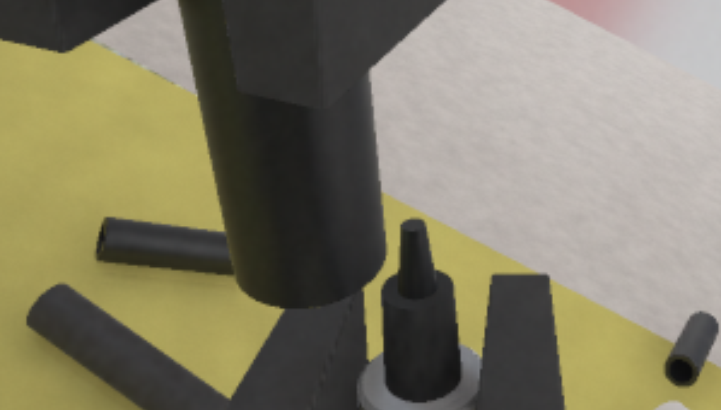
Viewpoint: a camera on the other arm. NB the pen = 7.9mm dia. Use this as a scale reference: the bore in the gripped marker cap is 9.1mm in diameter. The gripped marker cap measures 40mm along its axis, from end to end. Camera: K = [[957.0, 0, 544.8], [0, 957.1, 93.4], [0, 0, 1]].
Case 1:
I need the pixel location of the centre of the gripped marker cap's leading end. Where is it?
[311, 259]
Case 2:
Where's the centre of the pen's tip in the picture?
[413, 224]
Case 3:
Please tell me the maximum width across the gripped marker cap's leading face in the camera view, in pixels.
154 px
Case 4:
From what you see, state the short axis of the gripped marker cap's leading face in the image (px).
95 px
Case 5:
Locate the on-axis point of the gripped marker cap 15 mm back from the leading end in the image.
[289, 111]
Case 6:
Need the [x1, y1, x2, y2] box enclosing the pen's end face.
[400, 218, 425, 231]
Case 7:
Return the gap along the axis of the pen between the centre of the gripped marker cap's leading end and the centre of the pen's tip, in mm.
1.8 mm
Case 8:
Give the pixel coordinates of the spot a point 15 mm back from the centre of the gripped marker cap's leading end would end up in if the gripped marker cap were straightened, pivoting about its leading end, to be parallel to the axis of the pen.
[293, 100]
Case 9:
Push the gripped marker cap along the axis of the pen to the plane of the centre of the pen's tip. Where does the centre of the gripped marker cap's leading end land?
[313, 276]
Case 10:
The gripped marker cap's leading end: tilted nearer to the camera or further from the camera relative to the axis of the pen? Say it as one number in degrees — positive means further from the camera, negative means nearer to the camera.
7.2
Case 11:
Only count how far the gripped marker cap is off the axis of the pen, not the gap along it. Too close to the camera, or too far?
Too close.
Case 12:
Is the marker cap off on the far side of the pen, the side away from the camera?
No
